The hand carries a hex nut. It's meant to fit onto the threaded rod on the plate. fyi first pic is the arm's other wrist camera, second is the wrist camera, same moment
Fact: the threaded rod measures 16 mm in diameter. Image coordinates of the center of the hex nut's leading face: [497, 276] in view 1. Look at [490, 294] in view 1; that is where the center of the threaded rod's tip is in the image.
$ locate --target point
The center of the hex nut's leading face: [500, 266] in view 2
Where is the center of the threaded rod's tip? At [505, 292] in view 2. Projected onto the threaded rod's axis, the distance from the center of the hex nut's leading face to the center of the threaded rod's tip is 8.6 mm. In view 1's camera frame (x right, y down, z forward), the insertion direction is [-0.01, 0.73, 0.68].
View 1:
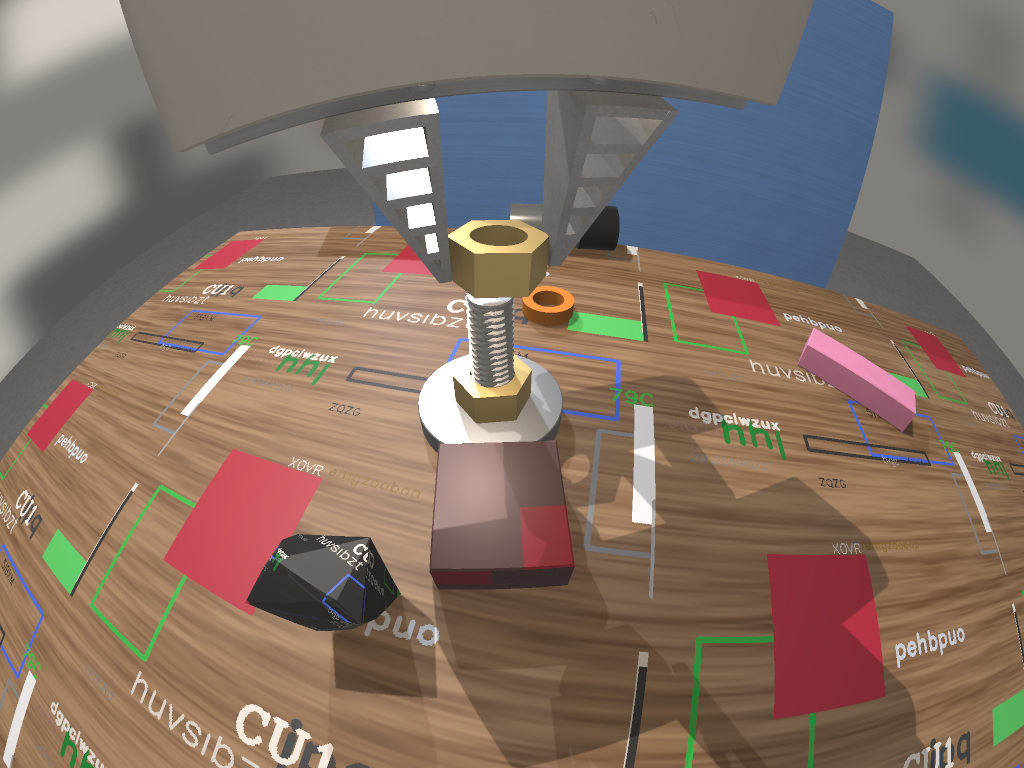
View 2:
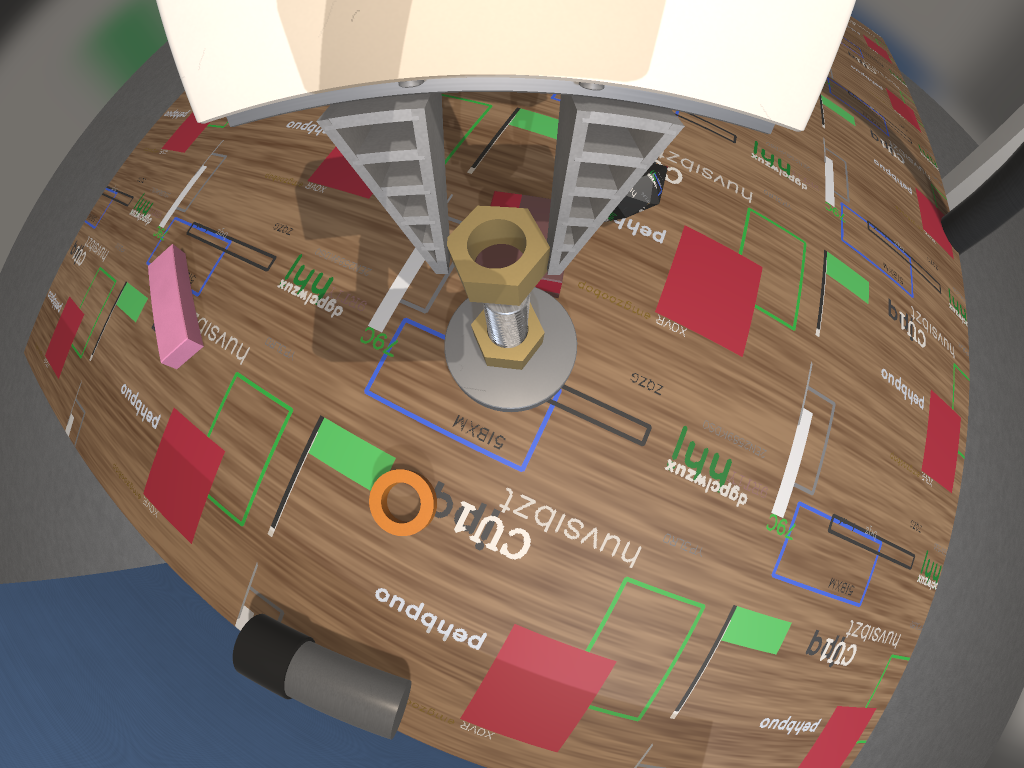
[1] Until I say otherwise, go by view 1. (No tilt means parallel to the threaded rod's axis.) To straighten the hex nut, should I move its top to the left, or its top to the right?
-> Top to the left

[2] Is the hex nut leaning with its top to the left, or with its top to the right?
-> Top to the right

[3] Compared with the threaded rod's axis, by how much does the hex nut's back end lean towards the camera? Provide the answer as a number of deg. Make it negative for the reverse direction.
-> -1

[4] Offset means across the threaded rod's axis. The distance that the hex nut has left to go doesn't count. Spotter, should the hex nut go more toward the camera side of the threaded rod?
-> No

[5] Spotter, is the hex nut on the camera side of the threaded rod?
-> Yes

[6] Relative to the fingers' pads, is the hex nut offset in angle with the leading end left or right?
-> left

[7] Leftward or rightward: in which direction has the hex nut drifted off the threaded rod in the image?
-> Rightward

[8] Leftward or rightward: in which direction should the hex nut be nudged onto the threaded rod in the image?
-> Leftward
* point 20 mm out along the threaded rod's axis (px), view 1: [488, 236]
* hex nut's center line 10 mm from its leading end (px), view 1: [498, 246]
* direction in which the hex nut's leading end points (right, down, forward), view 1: [-0.05, 0.74, 0.67]
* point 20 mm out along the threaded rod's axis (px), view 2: [504, 261]
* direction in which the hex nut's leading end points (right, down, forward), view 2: [0.05, 0.22, 0.97]
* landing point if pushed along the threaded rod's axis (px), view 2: [501, 279]
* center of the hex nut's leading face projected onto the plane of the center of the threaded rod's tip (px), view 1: [497, 301]

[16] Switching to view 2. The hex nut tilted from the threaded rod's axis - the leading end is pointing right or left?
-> right

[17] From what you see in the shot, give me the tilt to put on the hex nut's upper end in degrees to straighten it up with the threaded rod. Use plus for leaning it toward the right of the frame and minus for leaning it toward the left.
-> 2°
